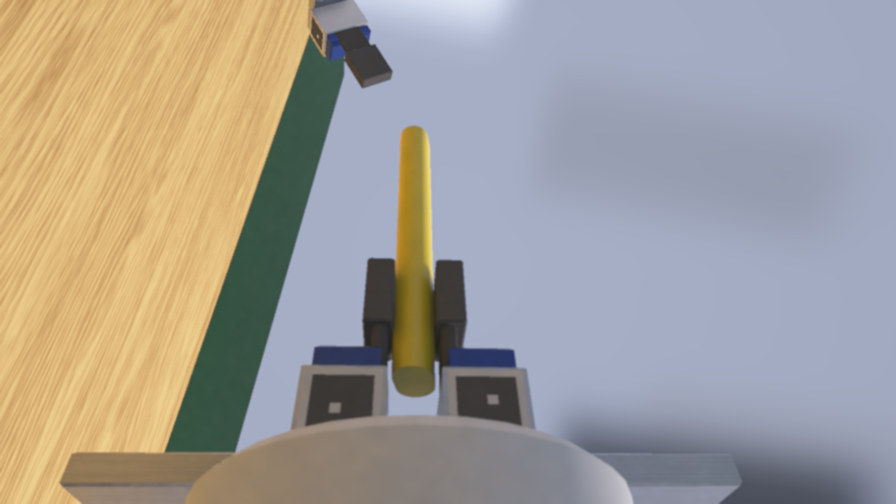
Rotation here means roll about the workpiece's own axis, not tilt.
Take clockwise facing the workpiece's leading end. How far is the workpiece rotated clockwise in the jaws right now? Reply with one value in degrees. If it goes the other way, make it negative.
12.3
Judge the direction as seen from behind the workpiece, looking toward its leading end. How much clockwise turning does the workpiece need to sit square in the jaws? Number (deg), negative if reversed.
12.3
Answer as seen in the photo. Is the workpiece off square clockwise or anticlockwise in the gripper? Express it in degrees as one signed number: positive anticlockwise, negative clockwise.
12.3
